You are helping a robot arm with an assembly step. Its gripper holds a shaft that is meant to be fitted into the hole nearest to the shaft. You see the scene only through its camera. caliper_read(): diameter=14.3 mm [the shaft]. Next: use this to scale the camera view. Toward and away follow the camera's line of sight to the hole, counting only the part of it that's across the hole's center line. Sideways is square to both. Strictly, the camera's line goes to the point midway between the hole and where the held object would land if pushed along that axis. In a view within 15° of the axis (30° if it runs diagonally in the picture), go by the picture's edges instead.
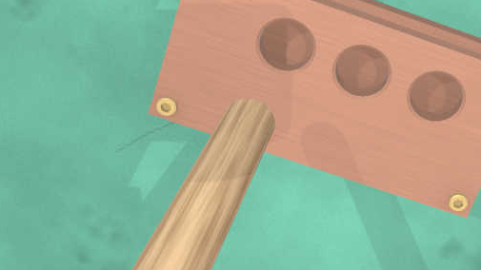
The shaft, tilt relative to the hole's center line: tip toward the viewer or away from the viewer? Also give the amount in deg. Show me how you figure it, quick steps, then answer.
If it were straight, the shaft would be seen about 28° from end-on
It's seen about 35° from end-on
Its tail end leans 35 - 28 = 7° away from the viewer, so its tip points toward the viewer
So: toward, 7 degrees

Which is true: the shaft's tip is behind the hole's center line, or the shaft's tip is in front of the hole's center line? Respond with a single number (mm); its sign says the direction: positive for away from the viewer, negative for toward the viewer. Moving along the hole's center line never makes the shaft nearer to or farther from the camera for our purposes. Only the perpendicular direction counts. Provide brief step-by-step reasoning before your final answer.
Tip at (249, 121), hole at (285, 46)
Gap along the axis ≈ 42.5 mm
Pushed straight in, it lands at (278, 67)
Its miss has a component of 21.8 px away from the viewer
Scale that way ≈ 2.79 px/mm
Offset = 21.8 / 2.79 = 7.8 mm
So: 7.8

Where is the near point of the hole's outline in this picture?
(297, 24)

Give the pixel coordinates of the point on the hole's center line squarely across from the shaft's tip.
(258, 97)
